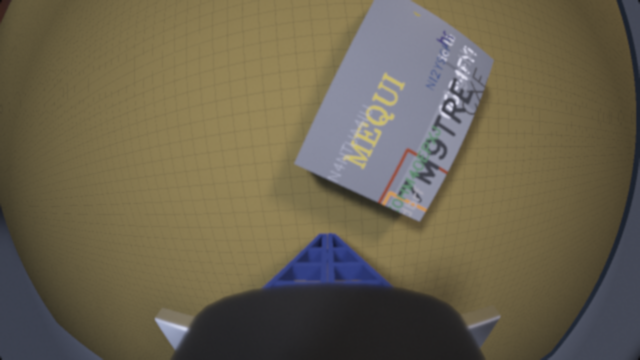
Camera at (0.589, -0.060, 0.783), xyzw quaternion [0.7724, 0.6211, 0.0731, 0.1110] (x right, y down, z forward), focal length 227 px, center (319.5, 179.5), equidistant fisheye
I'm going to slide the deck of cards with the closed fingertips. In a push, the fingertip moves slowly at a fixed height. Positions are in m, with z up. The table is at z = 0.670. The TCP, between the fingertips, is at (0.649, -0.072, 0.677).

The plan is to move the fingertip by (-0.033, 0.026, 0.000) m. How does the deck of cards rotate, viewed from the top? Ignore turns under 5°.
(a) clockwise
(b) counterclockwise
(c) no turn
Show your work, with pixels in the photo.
The push goes from (327, 238) to (364, 169).
In the photo, it goes mostly up.
The center of mass is at (402, 102).
The push's line passes through the center of mass.
Pushing up, through the center of mass, slides it with almost no turn.
Answer: c

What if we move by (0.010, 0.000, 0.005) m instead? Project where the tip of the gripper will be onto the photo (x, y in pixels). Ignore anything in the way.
(331, 258)

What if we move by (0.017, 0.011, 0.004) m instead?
(353, 263)

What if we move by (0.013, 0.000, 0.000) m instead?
(331, 257)

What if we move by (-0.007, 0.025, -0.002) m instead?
(371, 215)
